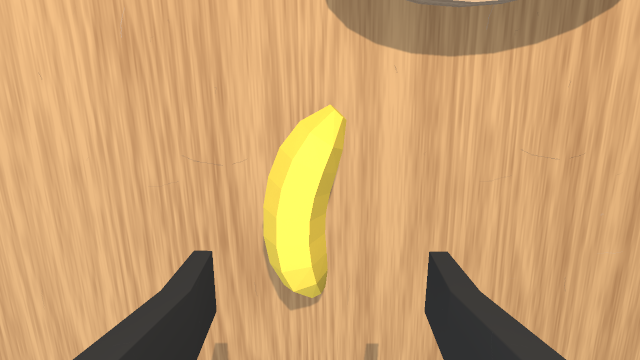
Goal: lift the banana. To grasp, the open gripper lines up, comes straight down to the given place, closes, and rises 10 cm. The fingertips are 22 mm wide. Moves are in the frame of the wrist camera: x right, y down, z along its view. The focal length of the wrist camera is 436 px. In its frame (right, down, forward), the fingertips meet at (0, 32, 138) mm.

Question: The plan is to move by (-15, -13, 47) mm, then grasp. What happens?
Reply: The fingers miss it, and close on air.
